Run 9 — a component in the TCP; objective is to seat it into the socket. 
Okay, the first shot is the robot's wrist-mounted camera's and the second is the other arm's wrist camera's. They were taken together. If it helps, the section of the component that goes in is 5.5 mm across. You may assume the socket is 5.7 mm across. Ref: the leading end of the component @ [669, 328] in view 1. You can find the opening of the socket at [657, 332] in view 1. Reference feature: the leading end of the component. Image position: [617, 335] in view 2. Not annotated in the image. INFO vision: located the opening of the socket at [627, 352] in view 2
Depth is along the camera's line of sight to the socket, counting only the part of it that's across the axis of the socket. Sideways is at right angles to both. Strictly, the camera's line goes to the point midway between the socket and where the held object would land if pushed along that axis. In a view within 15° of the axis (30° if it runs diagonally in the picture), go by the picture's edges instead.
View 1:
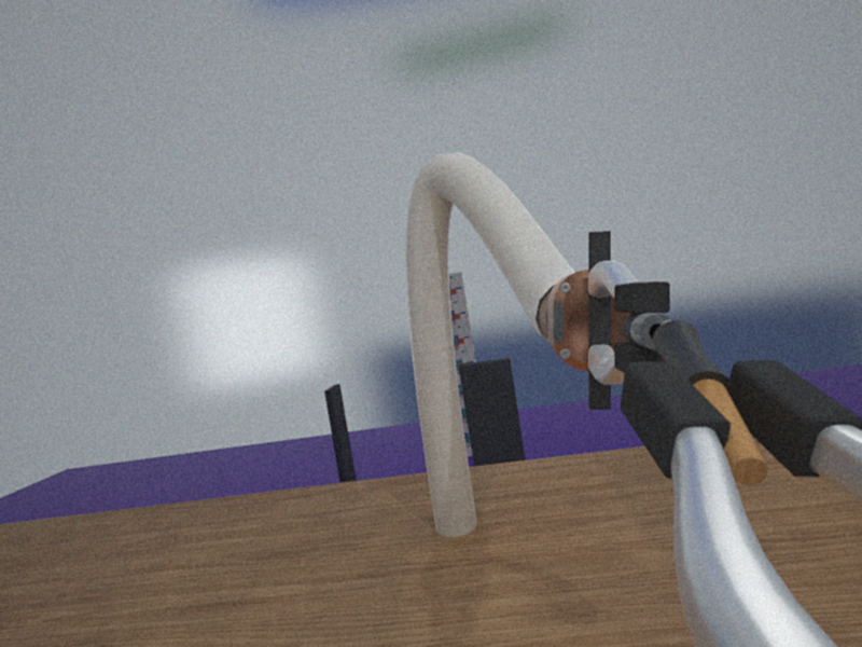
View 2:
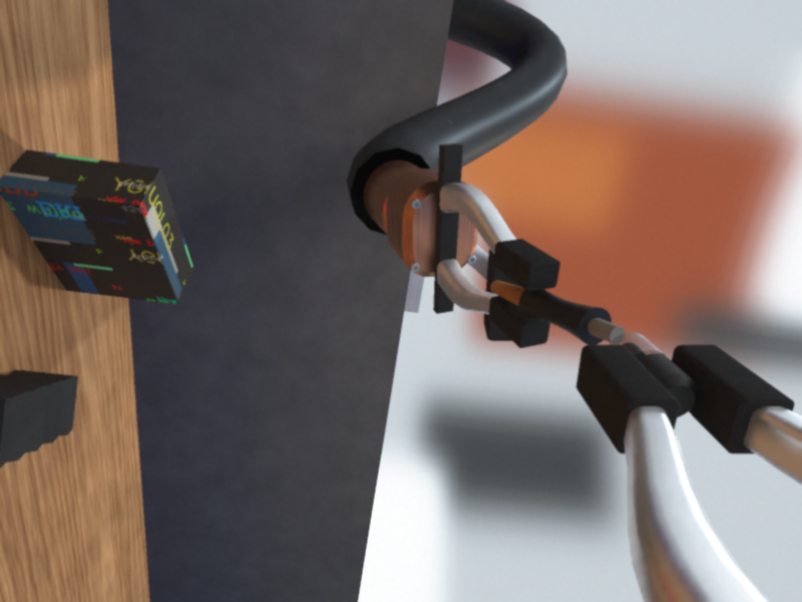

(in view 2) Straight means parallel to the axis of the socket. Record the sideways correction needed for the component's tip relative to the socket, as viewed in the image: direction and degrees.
Left, 17°
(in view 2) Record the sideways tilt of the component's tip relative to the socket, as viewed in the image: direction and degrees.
Right, 17°
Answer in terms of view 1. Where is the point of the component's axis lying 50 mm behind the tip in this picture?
[714, 409]
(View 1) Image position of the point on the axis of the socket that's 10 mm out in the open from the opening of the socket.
[668, 334]
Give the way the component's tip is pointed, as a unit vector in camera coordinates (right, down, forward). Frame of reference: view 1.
[0.23, -0.34, 0.91]
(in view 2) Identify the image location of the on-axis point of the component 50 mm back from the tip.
[524, 297]
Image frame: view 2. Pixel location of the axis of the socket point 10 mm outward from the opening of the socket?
[611, 336]
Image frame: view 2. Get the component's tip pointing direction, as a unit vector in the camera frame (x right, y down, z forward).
[0.30, 0.22, -0.93]
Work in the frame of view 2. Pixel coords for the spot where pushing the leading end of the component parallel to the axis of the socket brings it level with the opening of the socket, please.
[634, 352]
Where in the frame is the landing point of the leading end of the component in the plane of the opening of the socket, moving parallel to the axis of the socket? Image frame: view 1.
[657, 326]
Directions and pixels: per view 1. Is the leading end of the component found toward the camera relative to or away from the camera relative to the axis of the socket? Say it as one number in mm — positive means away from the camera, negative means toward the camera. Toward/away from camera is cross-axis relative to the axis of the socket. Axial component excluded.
0
